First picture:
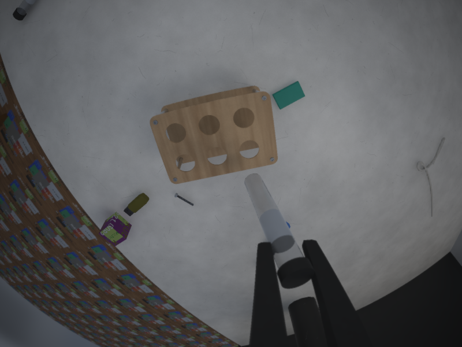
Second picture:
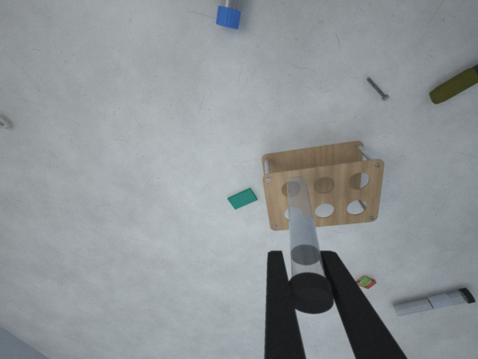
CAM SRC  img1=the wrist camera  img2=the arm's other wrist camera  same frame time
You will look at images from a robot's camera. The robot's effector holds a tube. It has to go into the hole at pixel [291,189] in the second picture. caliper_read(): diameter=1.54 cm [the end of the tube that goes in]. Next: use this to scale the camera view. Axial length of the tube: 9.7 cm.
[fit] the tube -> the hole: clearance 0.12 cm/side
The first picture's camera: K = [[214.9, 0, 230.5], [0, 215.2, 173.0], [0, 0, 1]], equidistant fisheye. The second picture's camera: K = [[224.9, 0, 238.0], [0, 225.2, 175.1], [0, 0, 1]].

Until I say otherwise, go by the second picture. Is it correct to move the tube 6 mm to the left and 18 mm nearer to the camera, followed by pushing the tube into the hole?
No. That move goes the wrong way. Swing the tube's rear end 5° to the right, pivoting on its tip. Shift the tube 6 mm to the left and 18 mm further from the camera. Then slide it straight in.
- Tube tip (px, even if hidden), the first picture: (252, 180)
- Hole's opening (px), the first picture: (249, 149)
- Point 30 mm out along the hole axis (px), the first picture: (255, 165)
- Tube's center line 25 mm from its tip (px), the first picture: (261, 198)
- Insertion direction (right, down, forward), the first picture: [-0.07, -0.49, 0.87]
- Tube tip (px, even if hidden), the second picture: (296, 184)
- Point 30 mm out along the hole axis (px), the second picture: (296, 209)
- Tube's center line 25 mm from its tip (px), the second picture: (299, 202)
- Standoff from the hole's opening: 22 mm
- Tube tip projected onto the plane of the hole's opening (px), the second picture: (293, 171)
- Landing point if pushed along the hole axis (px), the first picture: (249, 168)
